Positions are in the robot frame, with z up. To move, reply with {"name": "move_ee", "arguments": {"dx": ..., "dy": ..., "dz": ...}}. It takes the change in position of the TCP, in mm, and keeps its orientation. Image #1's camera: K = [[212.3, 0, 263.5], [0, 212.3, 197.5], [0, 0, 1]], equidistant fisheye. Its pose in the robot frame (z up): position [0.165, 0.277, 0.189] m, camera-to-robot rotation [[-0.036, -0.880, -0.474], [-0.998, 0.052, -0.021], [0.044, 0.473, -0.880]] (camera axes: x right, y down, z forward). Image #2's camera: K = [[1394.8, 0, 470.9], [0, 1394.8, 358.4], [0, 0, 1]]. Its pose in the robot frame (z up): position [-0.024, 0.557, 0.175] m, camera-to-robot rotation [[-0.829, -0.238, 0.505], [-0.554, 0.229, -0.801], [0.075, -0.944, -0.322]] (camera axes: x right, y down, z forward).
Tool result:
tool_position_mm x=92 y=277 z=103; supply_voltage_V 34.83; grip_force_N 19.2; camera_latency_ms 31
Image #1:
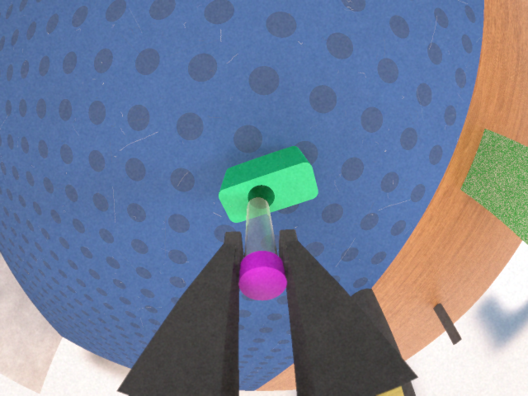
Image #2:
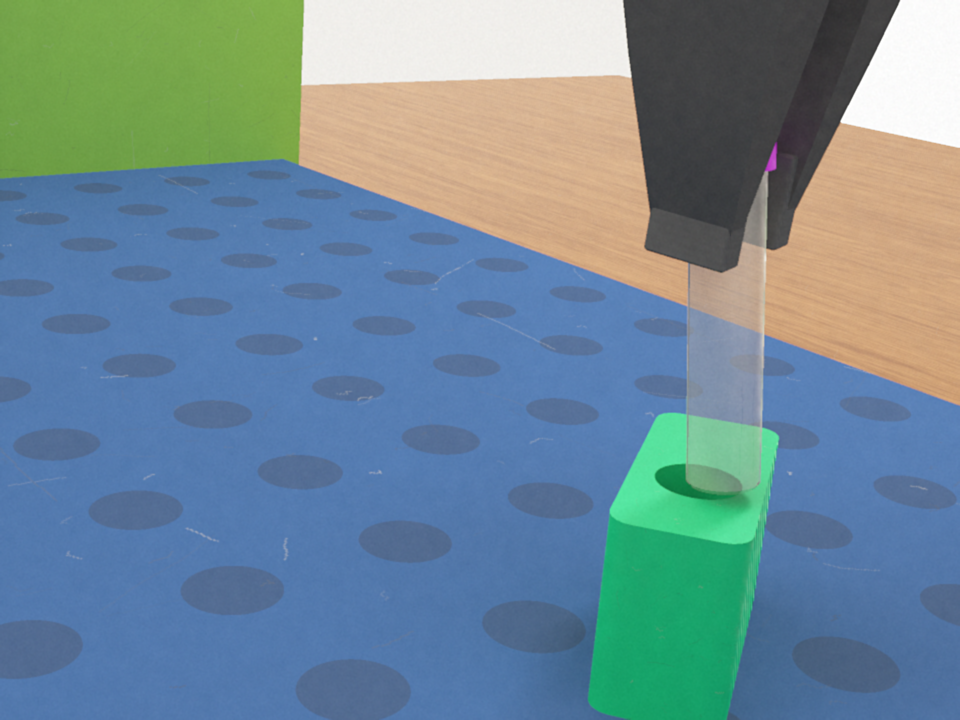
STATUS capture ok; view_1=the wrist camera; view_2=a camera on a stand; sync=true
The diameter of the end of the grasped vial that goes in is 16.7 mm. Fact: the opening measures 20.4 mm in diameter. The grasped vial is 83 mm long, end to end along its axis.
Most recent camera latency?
31 ms

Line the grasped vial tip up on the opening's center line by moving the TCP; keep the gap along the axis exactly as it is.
{"name": "move_ee", "arguments": {"dx": 7, "dy": -3, "dz": 0}}
